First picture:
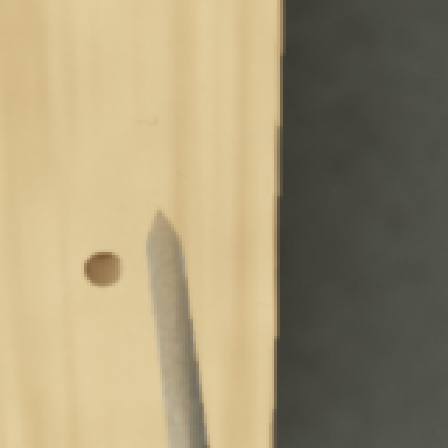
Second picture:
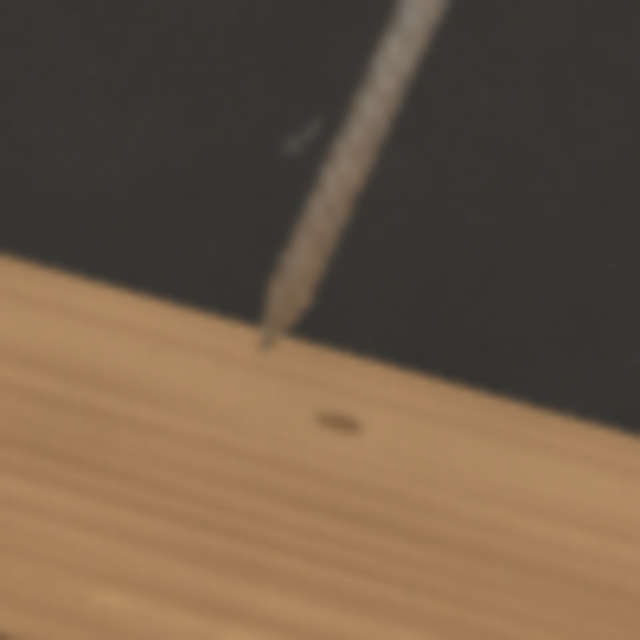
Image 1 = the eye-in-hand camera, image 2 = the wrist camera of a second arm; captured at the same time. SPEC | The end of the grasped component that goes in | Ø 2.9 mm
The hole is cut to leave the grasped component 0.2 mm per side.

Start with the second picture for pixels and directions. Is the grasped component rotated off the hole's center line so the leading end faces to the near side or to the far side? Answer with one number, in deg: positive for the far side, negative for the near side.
1
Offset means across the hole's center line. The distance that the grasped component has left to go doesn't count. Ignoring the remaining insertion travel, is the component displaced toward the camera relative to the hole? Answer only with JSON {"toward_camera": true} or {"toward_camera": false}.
{"toward_camera": false}
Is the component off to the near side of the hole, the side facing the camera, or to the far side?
far
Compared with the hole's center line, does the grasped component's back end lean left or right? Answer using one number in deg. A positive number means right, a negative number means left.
8
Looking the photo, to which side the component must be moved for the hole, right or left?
Right
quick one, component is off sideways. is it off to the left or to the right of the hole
to the left
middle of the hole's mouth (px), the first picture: [103, 269]
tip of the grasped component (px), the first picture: [159, 210]
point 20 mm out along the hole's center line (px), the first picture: [124, 407]
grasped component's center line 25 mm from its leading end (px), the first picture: [186, 425]
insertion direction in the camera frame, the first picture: [-0.14, -0.66, 0.73]
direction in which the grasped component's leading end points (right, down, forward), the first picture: [-0.12, -0.76, 0.64]
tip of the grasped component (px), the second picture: [262, 352]
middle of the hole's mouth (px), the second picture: [337, 422]
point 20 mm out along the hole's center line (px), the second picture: [421, 139]
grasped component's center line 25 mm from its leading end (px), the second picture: [414, 20]
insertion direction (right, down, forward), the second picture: [-0.20, 0.92, 0.34]
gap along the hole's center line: 0.0017 m
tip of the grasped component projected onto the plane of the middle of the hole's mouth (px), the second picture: [255, 375]
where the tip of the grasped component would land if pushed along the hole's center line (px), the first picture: [157, 200]
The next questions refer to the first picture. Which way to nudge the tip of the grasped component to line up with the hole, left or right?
left
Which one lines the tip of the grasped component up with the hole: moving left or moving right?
left
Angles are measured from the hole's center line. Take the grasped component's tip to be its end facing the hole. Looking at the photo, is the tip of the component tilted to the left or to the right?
To the right.
